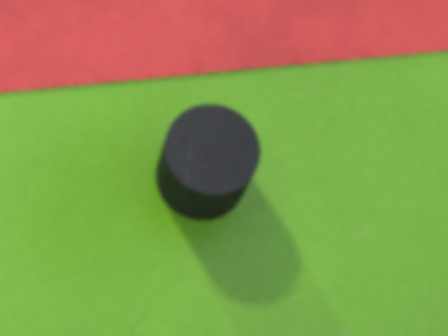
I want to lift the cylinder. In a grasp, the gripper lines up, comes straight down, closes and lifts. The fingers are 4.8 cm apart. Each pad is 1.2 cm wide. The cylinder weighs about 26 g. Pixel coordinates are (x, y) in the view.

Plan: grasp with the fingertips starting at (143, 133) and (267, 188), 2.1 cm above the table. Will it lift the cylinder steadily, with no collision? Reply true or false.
true
